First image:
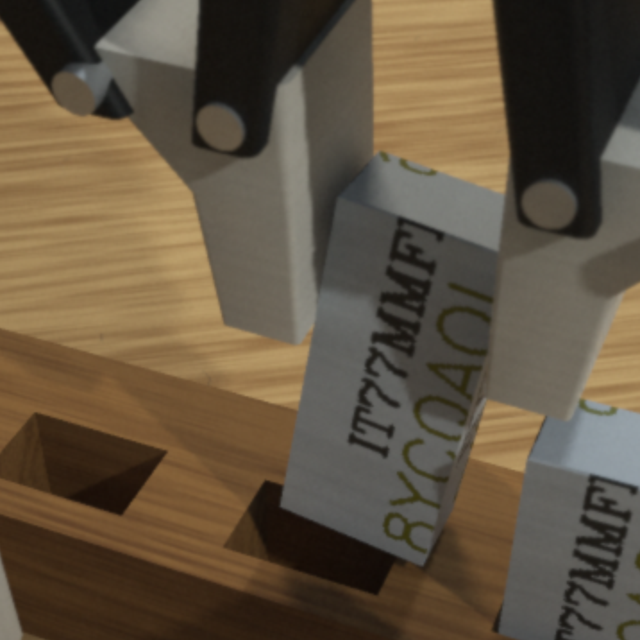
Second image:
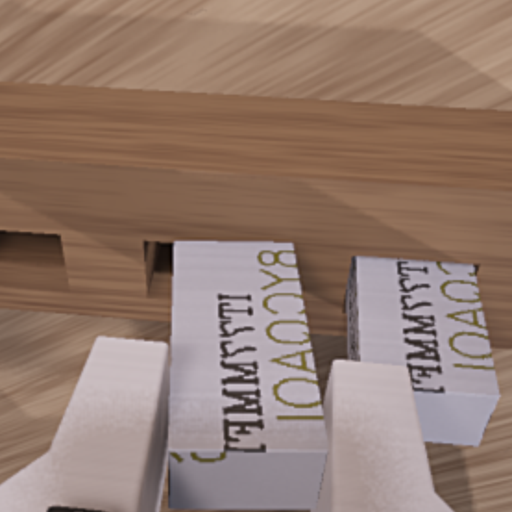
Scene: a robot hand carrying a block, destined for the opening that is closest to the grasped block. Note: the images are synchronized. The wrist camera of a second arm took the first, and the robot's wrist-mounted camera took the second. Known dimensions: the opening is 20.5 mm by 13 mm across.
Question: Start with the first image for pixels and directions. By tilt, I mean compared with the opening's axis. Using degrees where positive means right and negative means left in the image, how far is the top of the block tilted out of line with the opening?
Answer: 8°
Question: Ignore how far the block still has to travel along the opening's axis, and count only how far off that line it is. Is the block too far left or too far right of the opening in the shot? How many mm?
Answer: Right, 5.9 mm
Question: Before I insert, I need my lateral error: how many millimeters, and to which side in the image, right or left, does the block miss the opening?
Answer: 5.9 mm, right
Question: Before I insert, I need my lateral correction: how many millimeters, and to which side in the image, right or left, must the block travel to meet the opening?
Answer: 5.9 mm, left
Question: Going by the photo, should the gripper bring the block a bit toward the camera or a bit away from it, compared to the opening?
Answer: A bit toward the camera, 1.9 mm.
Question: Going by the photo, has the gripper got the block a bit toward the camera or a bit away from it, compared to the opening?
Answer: A bit away from the camera, 1.9 mm.
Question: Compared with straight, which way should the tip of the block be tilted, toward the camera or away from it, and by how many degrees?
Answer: Away from the camera, 2°
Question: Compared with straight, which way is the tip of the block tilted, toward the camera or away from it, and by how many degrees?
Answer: Toward the camera, 2°
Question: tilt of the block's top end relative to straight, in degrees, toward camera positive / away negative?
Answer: -2°
